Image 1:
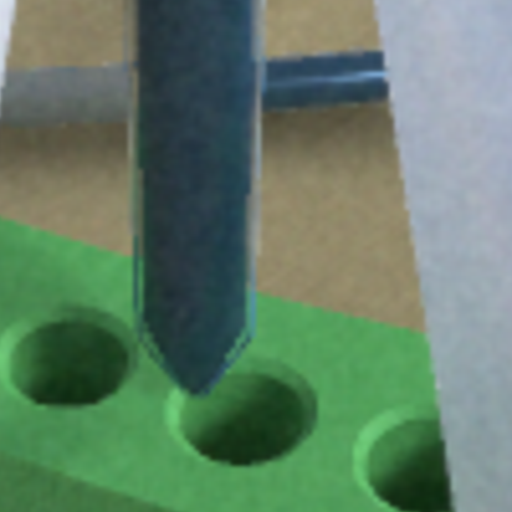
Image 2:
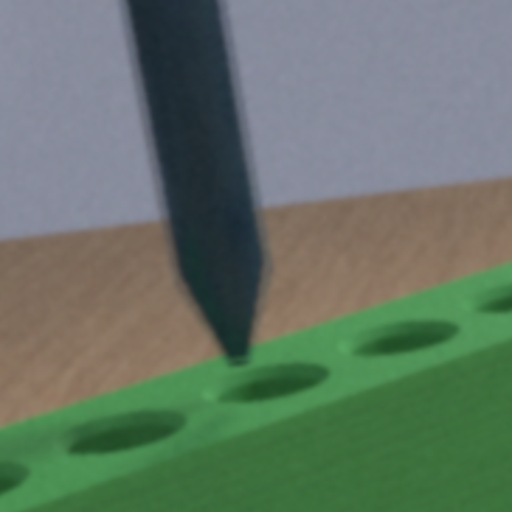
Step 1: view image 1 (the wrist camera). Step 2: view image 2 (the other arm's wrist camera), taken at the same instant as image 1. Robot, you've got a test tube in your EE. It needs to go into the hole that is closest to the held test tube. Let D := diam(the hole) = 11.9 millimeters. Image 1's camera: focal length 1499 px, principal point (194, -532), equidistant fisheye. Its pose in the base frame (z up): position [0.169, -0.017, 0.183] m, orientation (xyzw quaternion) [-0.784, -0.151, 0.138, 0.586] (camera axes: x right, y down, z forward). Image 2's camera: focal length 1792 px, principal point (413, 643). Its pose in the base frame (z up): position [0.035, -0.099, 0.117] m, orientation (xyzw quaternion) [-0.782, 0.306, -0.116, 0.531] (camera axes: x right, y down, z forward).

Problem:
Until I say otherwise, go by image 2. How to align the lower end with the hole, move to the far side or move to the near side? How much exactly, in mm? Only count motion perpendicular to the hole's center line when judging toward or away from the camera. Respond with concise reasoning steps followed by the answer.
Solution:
Image 2: lower end at (239, 363), hole at (266, 382)
Image 1: lower end at (194, 390), hole at (241, 410)
Let g be the gap along the axis, d the offset away from image 2's camera, and s the offset to the right in image 2
s ≈ -2.5 mm
In image 2 it looks 2.4 mm out along the axis: 0.97 g + 0.26 d = 2.4
In image 1 it looks -4.3 mm across the axis (right is positive): 0.8 d + 0.6 s = -4.3
Solving: g = 3.4 mm, d = -3.5 mm
So: Far side, 3.5 mm

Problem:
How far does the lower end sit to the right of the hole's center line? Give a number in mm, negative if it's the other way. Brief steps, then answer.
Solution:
Lower end at (239, 363), hole at (266, 382)
Gap along the axis ≈ 3.5 mm
Pushed straight in, it lands at (245, 394)
Its miss has a component of 23.0 px left
Scale that way ≈ 9.2 px/mm
Offset = 23.0 / 9.2 = 2.5 mm
So: -2.5

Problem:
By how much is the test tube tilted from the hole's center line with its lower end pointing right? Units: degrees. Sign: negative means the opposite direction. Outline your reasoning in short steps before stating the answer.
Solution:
Lower end at (239, 363)
30 mm back along its center line: (186, 75)
If it were straight, that would be at (184, 76)
The difference has a component of 2.1 px right
At about 9.96 px/mm, that's 2.1 / 9.96 = 0.2 mm
Its rear end leans asin(0.2 / 30) = 0° that way
So: 0

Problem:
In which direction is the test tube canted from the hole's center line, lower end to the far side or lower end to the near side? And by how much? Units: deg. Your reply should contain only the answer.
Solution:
Near side, 2°
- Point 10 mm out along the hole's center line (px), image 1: (239, 345)
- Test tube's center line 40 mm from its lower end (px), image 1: (194, 64)
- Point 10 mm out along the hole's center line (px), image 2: (249, 293)
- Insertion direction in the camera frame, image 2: [0.14, 0.90, 0.41]
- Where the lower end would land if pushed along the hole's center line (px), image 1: (196, 411)
